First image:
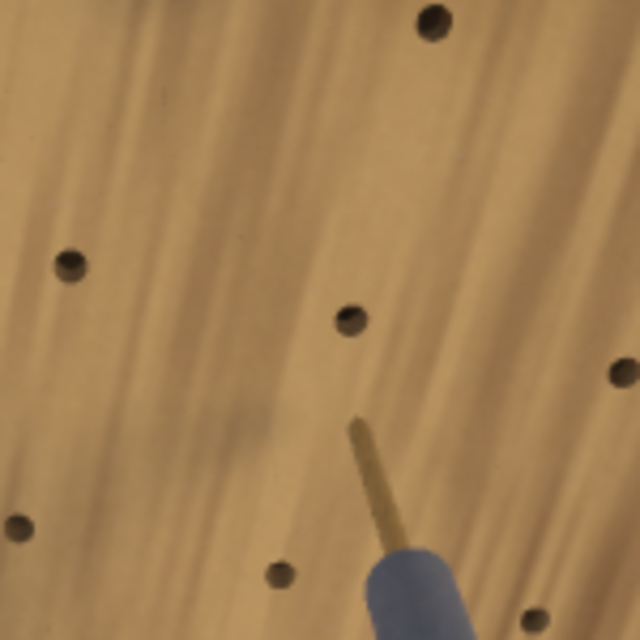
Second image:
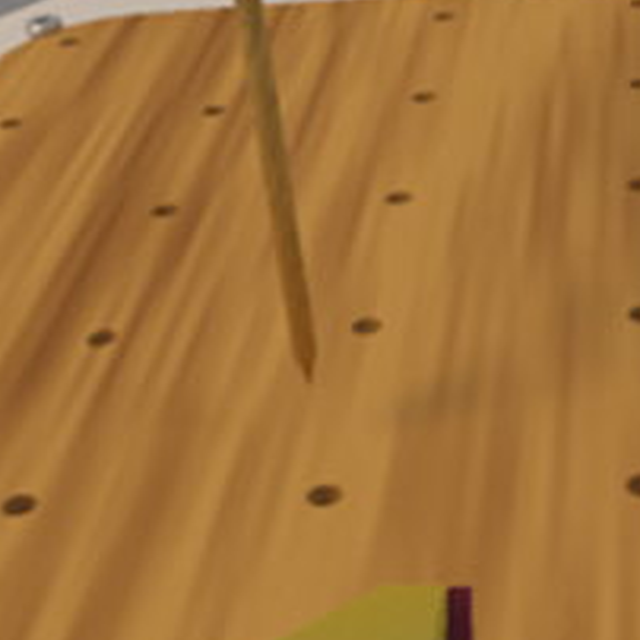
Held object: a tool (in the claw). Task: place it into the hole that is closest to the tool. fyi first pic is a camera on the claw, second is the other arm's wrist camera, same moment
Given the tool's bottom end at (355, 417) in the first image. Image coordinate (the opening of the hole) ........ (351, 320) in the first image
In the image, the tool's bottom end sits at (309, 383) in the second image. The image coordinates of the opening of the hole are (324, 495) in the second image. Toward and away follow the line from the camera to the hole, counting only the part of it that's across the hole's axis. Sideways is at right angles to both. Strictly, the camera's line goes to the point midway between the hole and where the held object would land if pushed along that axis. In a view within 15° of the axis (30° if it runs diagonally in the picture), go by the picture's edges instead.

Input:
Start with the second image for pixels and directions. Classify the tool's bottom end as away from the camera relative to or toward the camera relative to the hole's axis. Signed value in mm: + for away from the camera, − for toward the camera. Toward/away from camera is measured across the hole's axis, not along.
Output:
7.6

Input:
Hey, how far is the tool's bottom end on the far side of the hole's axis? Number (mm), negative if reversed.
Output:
7.6

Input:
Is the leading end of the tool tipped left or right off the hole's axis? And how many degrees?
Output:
left, 2°

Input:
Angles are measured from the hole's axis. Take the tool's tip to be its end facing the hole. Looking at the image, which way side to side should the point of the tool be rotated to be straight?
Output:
Right
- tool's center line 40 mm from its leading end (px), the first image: (411, 593)
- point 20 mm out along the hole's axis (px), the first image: (381, 387)
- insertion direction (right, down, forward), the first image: [0.00, -0.49, 0.87]
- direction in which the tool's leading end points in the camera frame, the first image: [0.03, -0.49, 0.87]
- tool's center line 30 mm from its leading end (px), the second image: (259, 71)
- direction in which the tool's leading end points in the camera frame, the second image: [0.07, 0.81, 0.59]
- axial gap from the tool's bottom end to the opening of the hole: 7.2 mm
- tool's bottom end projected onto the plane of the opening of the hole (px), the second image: (322, 447)
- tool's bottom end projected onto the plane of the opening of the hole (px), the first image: (345, 393)
